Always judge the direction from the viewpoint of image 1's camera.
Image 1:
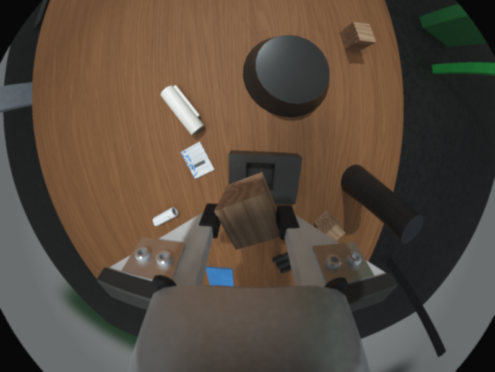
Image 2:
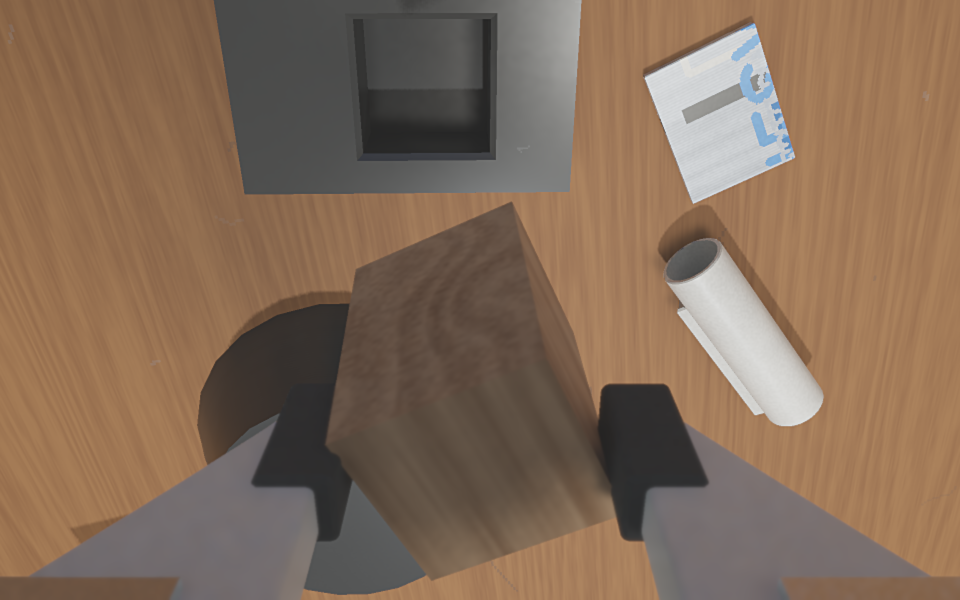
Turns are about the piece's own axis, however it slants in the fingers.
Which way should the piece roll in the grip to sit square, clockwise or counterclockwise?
Clockwise
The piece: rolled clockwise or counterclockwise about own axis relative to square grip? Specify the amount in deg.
24 degrees counterclockwise
